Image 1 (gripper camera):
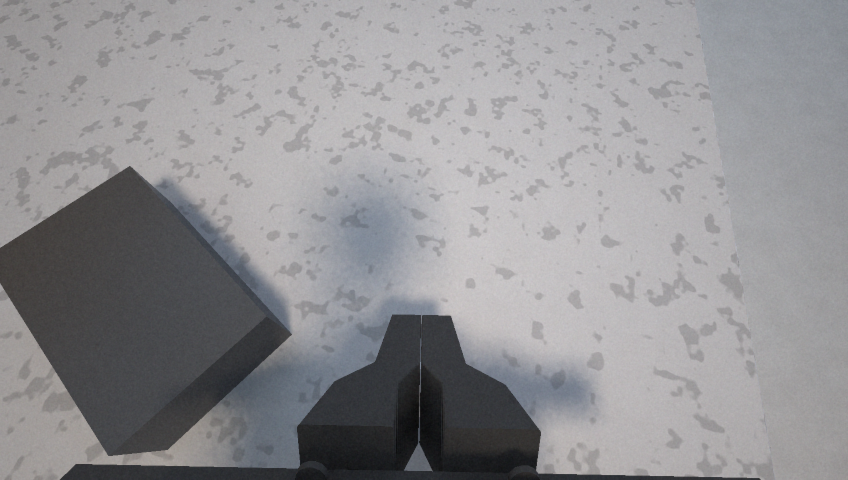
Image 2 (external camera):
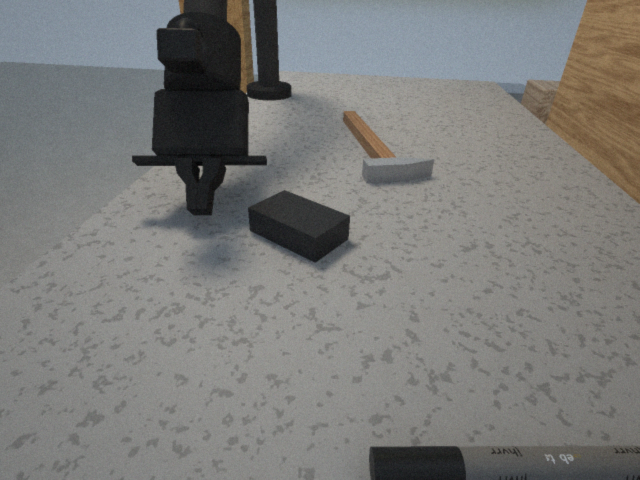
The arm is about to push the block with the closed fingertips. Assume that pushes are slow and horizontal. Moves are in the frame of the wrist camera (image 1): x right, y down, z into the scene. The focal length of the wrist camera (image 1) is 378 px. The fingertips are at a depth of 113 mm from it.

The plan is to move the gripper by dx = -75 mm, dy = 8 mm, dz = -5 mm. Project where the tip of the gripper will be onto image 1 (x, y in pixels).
(159, 382)

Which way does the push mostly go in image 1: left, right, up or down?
left

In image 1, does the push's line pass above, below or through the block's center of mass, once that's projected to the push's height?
Below it

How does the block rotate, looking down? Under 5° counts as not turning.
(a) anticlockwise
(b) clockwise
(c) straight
b

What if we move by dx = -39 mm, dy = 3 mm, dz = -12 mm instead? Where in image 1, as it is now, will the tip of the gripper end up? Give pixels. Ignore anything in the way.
(275, 373)

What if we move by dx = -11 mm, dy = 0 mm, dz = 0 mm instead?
(385, 350)
